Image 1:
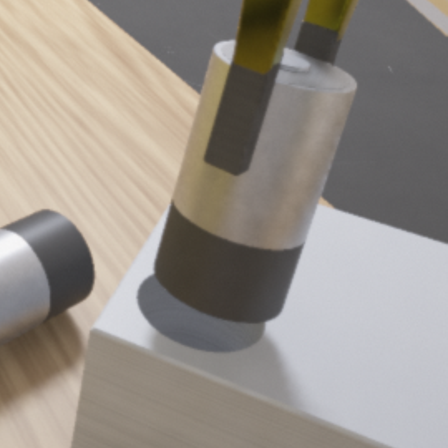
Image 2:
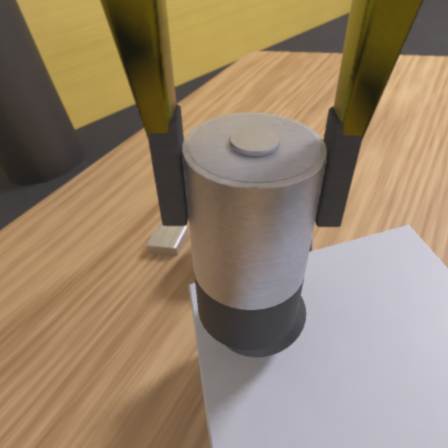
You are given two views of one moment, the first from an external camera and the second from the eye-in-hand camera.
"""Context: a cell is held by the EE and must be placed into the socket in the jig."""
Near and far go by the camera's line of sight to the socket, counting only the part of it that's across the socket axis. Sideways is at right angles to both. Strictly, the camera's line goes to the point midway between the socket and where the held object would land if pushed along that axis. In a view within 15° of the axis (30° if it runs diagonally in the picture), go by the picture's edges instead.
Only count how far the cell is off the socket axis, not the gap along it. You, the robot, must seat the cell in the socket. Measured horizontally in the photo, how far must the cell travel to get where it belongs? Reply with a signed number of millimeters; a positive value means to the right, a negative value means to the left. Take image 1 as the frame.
-2.8 mm

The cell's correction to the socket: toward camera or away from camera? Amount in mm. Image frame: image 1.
Away from camera, 3.8 mm.

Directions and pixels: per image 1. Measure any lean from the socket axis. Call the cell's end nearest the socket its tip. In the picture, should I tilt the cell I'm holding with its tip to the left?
No

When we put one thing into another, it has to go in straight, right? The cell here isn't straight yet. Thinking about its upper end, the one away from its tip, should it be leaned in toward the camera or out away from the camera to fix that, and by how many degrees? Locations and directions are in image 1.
In toward the camera, 8 degrees.
